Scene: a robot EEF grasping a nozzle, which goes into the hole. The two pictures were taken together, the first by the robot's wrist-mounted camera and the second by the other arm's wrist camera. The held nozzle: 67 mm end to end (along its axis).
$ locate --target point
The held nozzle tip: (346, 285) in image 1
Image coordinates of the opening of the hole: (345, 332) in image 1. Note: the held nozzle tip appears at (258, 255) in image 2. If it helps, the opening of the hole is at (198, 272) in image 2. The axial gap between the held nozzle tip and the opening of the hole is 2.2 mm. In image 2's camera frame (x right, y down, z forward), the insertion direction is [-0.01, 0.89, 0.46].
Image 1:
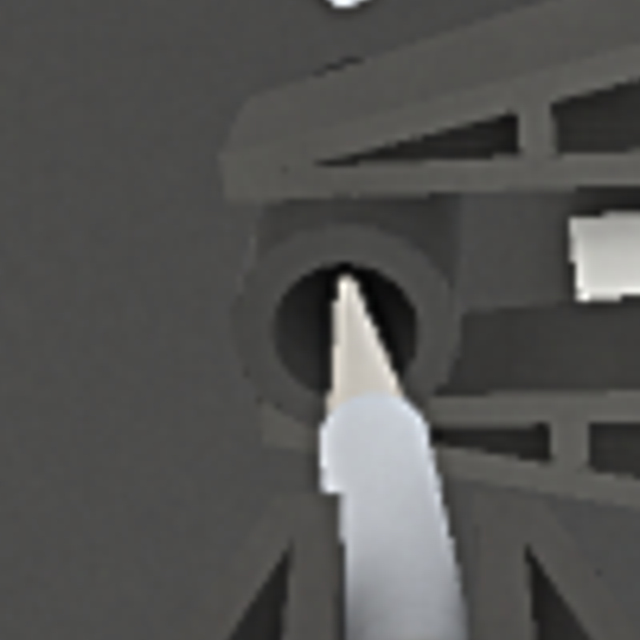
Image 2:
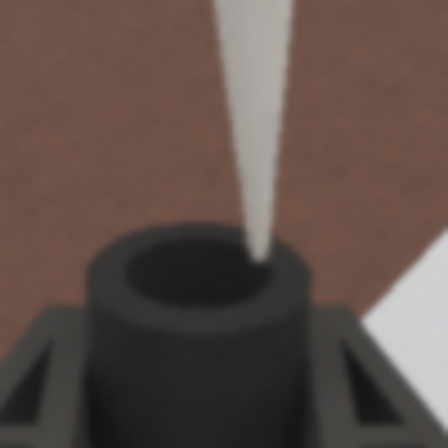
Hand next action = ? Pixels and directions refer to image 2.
Tilt the nozzle's rear end 2.3 degrees right and 7.0 degrees away from the camera, pivoting on its tip. Shift the nozzle 5.4 mm left. Then push it straight in.

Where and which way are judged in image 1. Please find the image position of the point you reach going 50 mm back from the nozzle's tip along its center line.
(395, 569)

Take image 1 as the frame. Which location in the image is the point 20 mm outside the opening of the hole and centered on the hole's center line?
(332, 427)

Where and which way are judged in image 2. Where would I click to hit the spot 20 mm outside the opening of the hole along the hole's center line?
(200, 67)

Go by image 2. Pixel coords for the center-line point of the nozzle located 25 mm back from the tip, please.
(253, 7)

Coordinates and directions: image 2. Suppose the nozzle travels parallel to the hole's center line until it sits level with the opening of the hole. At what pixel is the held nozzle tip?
(258, 276)

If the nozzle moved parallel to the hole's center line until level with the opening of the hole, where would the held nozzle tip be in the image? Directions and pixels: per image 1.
(347, 276)

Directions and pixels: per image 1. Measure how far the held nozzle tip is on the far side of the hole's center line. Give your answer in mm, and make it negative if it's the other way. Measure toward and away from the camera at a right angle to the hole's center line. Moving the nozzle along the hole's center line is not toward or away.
-5.4

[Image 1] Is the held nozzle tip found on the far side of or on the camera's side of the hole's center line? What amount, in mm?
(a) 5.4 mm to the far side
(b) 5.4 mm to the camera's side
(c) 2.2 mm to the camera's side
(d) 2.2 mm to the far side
b
